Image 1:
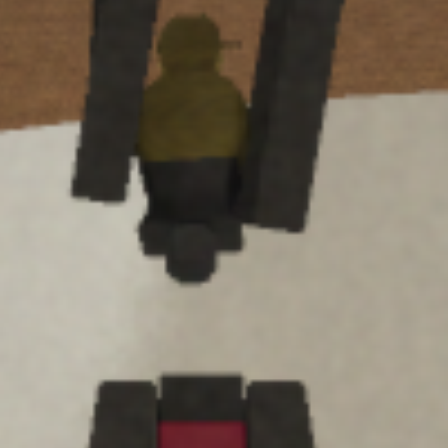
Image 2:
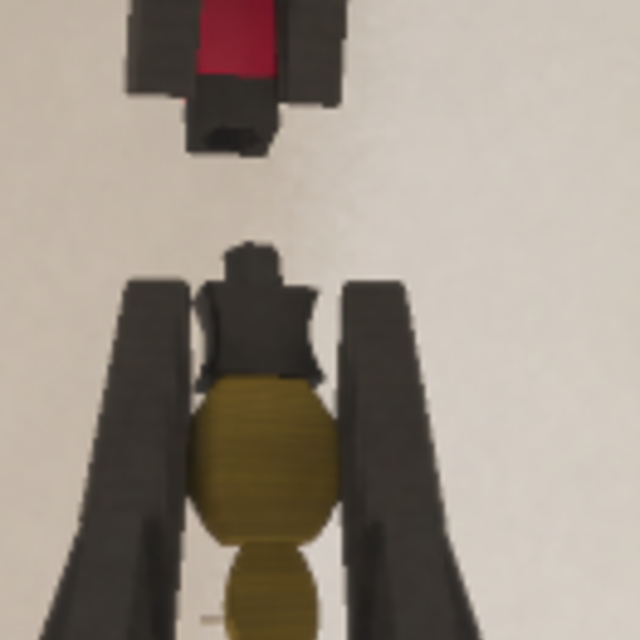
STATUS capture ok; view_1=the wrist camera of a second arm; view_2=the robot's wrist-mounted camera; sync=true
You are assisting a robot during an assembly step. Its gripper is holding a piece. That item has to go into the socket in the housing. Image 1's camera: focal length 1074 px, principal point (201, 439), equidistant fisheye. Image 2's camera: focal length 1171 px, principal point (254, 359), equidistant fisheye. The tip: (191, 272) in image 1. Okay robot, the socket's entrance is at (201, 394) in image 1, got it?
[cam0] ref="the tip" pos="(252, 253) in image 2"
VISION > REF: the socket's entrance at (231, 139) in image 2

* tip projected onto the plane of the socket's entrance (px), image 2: (248, 125)

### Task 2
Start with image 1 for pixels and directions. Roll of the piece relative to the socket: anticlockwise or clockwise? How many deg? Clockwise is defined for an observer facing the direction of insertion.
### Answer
Can't tell exactly from this view: somewhere between 29 degrees clockwise and 8 degrees anticlockwise. I'd look again from closer, or from another side.
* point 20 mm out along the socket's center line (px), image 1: (201, 268)
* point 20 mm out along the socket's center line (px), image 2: (235, 293)
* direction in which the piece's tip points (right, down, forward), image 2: [-0.05, -0.95, 0.32]

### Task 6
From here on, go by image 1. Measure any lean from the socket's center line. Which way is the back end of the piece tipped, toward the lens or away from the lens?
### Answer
Toward the lens

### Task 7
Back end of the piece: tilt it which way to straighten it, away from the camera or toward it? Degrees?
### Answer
Away from the camera, 4°
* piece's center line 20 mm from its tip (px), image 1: (190, 155)
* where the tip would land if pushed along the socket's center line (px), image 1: (190, 377)

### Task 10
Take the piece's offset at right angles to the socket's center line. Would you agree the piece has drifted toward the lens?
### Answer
Yes
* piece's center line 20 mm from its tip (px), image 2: (261, 419)

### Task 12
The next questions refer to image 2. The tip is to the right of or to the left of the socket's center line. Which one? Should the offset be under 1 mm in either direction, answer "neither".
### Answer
right
